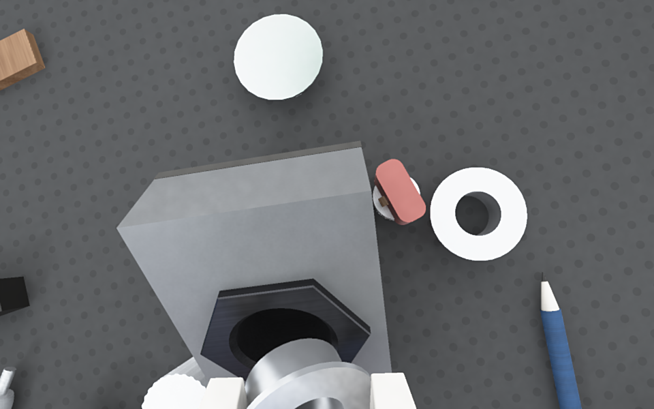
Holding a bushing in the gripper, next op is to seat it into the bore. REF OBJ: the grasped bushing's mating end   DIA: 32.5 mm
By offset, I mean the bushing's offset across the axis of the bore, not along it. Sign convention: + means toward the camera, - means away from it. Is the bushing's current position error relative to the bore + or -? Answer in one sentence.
The error is -.

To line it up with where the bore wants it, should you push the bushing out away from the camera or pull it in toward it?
Pull in

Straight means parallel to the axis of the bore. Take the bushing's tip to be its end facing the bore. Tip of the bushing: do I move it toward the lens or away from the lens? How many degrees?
Toward the lens, 8°

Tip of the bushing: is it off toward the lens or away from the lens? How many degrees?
Away from the lens, 8°

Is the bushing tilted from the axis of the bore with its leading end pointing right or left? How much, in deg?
left, 20°

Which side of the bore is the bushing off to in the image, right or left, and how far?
Right, 4 mm

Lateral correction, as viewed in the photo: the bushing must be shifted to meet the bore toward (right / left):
Left
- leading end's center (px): (294, 376)
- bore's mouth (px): (283, 345)
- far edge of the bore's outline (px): (282, 373)
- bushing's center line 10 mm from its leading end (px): (303, 402)
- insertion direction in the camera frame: [-0.02, -0.55, 0.84]
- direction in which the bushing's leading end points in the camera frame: [-0.37, -0.42, 0.83]
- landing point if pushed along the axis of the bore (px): (295, 356)
